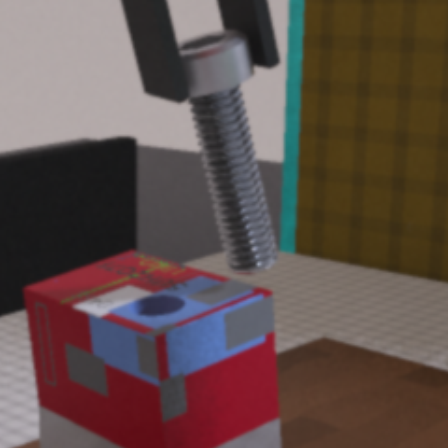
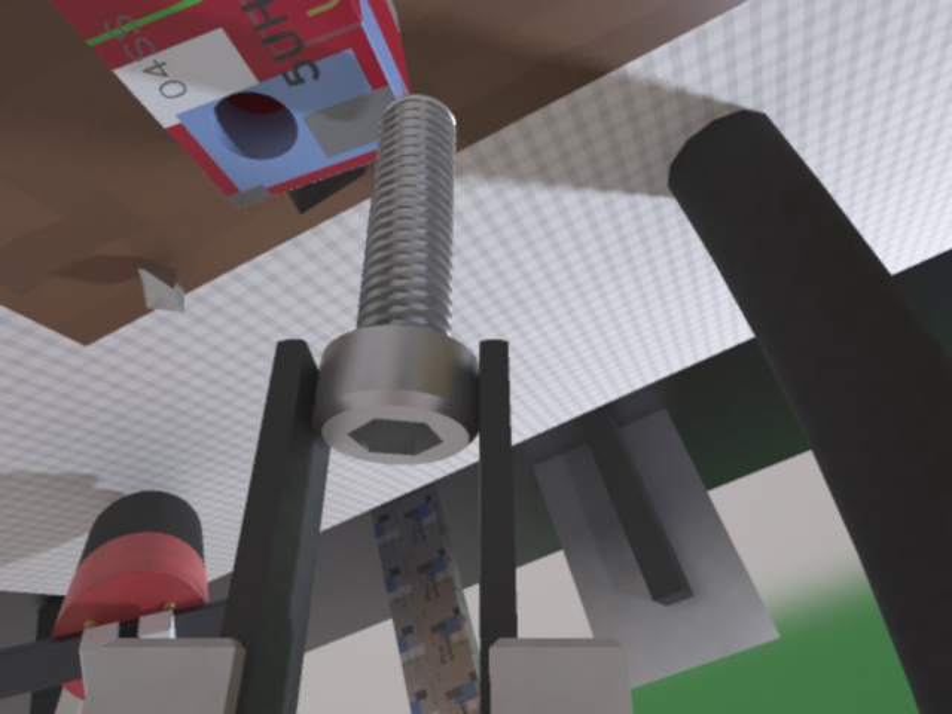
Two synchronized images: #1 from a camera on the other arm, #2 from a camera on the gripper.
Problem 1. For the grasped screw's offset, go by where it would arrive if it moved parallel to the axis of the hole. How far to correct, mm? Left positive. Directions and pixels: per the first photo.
29.7 mm
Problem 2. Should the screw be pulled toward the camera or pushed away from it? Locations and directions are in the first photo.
pulled
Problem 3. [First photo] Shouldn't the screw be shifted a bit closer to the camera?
Yes
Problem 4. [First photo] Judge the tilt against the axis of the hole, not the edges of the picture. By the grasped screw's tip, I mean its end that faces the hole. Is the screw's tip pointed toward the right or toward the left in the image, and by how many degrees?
Toward the right, 9°
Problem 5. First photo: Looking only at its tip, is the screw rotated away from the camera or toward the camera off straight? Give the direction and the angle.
Away from the camera, 4°
